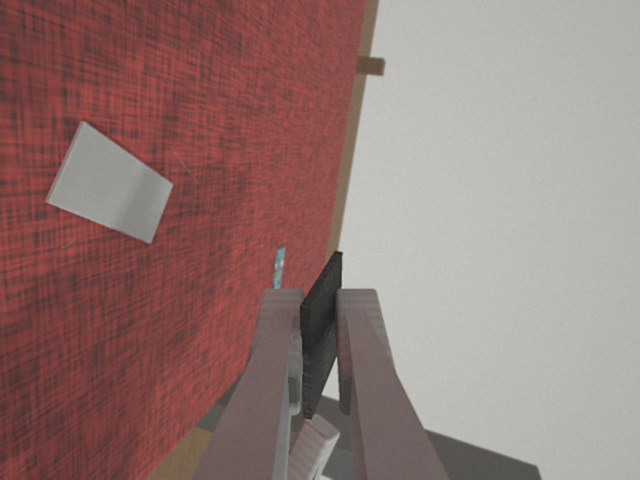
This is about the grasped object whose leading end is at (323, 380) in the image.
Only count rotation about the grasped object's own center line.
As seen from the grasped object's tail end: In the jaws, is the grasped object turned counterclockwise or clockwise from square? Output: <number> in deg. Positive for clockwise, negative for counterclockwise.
+18
